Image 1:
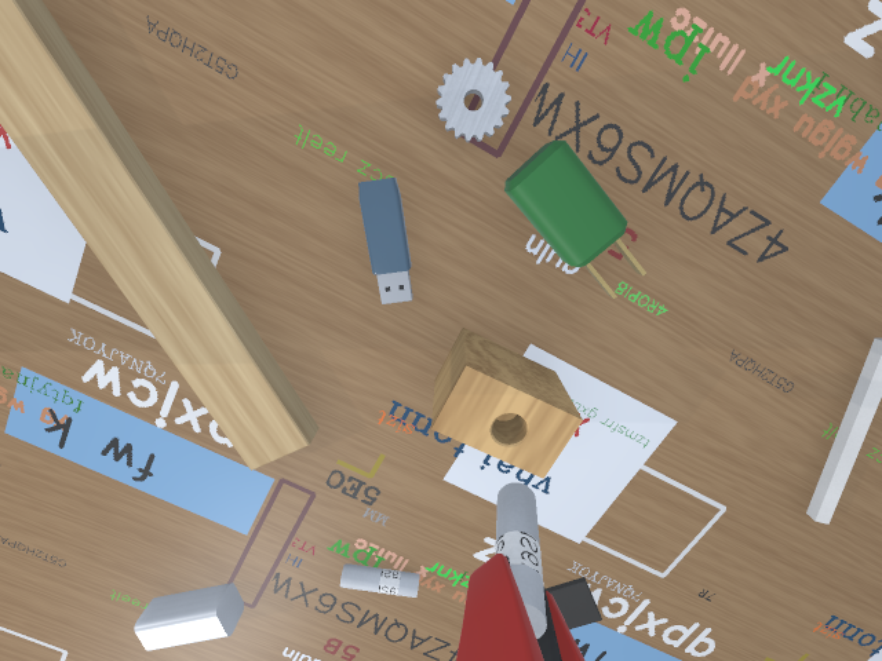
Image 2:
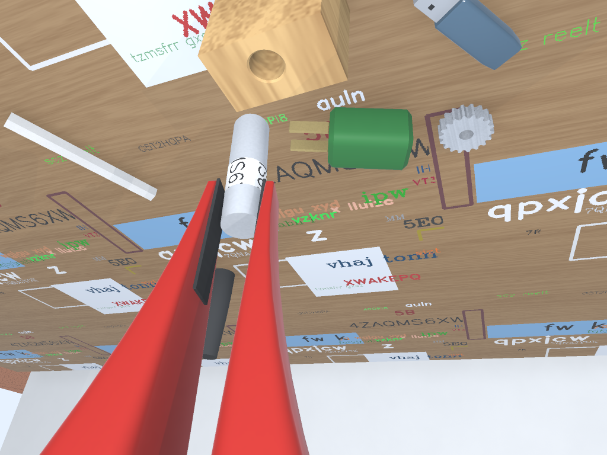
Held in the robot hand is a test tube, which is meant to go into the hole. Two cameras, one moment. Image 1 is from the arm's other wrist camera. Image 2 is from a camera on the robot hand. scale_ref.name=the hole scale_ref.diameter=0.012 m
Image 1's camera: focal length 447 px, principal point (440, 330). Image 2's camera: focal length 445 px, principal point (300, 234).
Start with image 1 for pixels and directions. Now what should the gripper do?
Swing the test tube's back end 6.8° right, pivoting on its tip. Shift the test tube 2.6 mm right and 1.8 mm towards the camera. Then push it straight in.
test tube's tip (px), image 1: (516, 496)
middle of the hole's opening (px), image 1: (509, 430)
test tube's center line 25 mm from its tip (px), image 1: (518, 571)
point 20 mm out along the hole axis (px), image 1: (518, 465)
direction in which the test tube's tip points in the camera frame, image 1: [0.14, -0.31, 0.94]
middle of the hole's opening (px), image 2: (266, 66)
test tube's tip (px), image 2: (251, 126)
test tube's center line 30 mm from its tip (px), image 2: (244, 204)
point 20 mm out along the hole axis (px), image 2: (259, 108)
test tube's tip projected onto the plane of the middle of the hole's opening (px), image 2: (264, 58)
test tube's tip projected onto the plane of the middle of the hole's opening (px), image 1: (503, 436)
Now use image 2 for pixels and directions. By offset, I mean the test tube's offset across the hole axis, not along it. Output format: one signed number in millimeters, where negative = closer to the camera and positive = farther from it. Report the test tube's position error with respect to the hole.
-2.9
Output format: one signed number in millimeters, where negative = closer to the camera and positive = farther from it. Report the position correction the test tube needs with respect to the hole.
2.9
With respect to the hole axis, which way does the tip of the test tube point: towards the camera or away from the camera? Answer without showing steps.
away
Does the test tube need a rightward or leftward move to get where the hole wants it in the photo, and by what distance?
Rightward, 1.1 mm
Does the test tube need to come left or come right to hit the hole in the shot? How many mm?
Right, 1.1 mm
